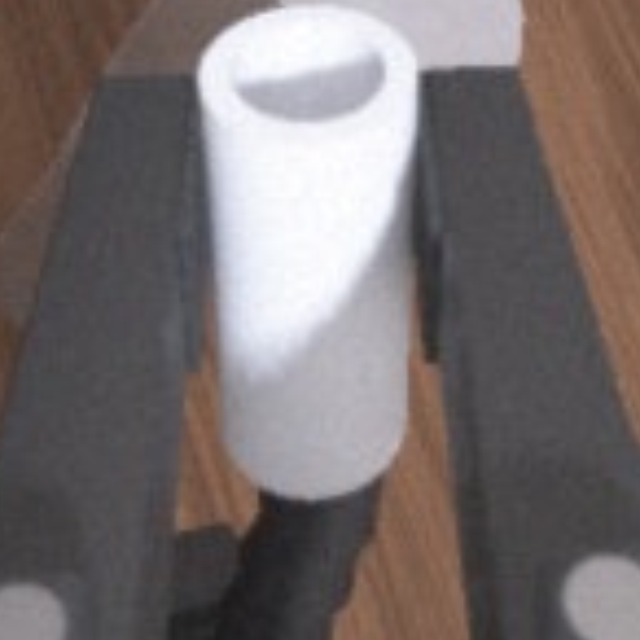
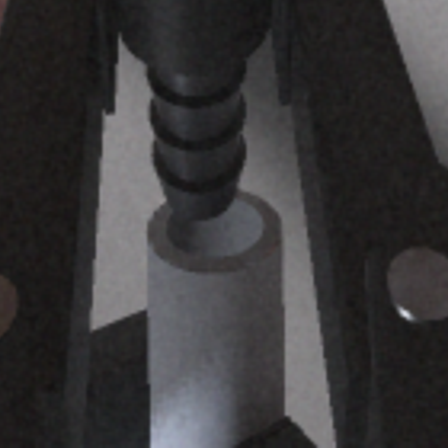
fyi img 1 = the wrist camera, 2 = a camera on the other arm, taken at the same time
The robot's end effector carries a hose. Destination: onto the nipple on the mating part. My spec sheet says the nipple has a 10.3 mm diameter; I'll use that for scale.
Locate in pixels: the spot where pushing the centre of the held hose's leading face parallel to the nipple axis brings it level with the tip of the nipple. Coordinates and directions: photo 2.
[214, 208]
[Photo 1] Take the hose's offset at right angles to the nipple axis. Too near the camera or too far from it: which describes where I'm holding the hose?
Too near the camera.
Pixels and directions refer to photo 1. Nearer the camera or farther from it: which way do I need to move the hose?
Farther from it.
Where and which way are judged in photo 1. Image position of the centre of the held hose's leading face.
[314, 417]
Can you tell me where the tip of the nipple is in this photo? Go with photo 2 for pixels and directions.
[200, 187]
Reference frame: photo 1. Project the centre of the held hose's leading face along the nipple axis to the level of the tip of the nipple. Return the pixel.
[304, 445]
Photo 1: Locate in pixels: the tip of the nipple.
[339, 450]
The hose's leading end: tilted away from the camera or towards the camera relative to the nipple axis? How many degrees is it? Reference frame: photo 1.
away, 16.9 deg
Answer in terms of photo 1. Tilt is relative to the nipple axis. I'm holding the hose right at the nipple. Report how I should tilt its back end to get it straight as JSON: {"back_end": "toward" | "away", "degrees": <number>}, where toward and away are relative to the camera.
{"back_end": "away", "degrees": 16.9}
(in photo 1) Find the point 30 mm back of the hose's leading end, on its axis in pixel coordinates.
[309, 130]
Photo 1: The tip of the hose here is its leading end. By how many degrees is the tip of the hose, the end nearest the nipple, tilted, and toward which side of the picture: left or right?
13.6° to the right
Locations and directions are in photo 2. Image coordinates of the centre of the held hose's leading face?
[214, 225]
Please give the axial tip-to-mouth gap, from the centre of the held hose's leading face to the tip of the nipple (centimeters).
0.3 cm
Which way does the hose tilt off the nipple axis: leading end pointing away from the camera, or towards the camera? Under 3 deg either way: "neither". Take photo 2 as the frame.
away
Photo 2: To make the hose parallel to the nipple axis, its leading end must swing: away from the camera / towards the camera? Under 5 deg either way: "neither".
towards
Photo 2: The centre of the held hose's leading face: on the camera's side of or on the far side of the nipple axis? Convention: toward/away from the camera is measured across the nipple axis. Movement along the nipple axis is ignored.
camera's side
